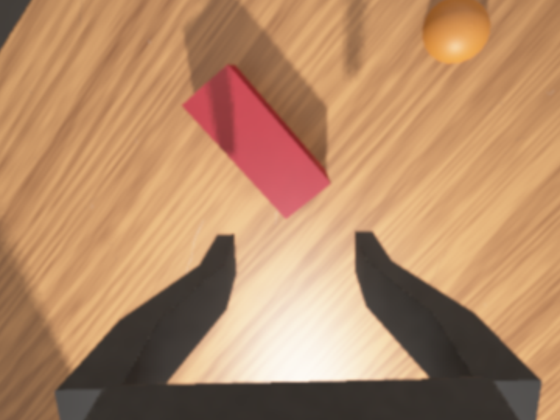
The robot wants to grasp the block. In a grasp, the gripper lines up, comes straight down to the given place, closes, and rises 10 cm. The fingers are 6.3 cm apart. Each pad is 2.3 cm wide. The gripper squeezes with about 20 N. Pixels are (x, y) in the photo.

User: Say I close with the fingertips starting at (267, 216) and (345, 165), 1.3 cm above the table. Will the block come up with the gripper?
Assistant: Yes.
